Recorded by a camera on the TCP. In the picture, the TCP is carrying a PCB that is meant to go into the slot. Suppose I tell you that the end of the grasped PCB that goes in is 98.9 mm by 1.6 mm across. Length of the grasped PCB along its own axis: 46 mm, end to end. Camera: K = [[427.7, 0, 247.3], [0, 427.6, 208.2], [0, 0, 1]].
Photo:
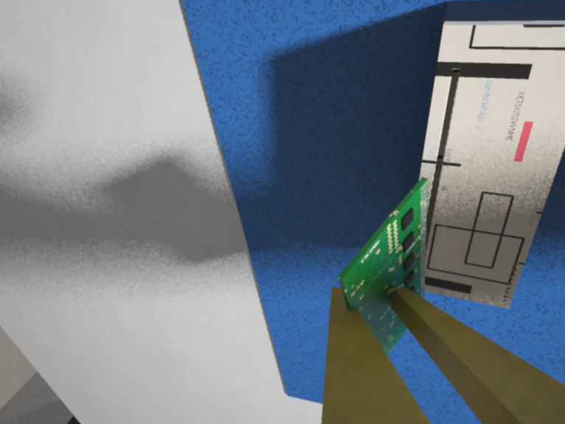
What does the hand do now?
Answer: Swing the PCB's tail end 25° right and 24° closer to the camera, pivoting on its leading end. Shift the PCB 1 mm right and 20 mm closer to the camera. Then push it straight in.
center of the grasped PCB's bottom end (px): (424,254)
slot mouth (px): (435,186)
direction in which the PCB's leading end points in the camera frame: [0.68, -0.68, 0.28]
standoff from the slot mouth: 23 mm
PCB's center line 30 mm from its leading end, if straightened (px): (417,302)
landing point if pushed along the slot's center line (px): (428,224)
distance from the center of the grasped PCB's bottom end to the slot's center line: 20 mm
